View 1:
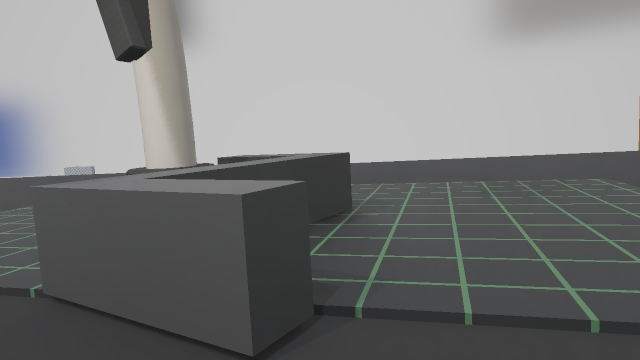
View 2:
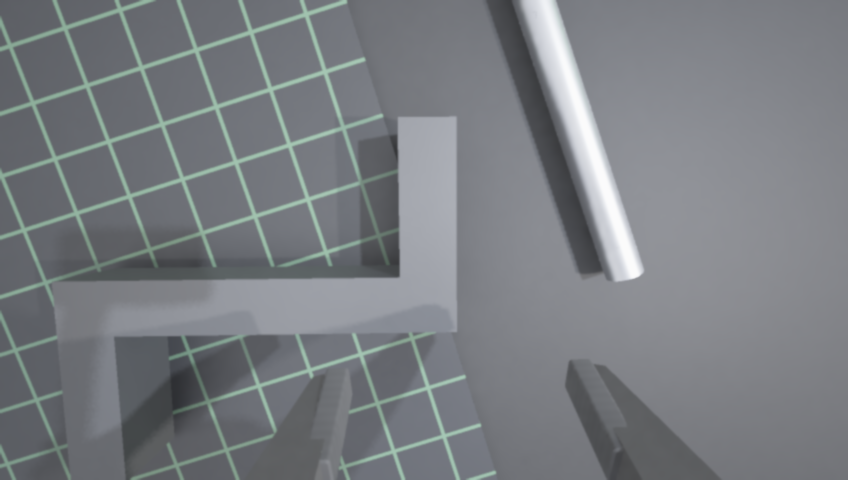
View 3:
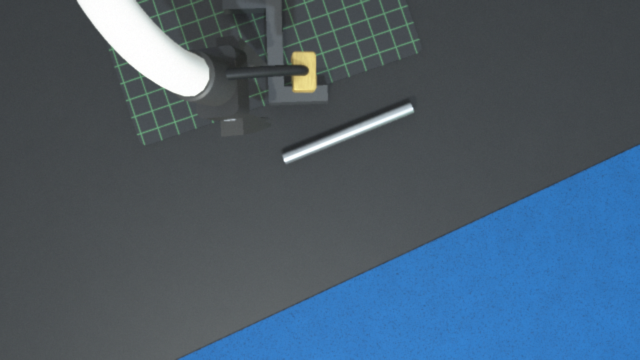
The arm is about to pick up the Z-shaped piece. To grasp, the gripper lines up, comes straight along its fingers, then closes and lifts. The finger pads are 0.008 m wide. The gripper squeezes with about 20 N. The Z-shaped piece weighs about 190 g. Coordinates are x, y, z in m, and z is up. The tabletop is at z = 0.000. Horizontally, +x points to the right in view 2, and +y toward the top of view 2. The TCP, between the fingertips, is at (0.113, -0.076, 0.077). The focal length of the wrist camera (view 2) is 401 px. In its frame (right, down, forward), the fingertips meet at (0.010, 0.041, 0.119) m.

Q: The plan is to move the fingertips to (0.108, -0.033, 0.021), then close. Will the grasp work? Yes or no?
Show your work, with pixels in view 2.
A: Open fingertips: (360, 225) and (510, 220)
Their height above the table: 0.021 m
Way in: clear.
The fingers overlap it by 0.015 m from their tips.
Width at the pads: 0.022 m
Once gripped, the pads press on it head-on.
Weight: about 190 g
Center of mass: (271, 297)
The pads can hold that.
Answer: Yes
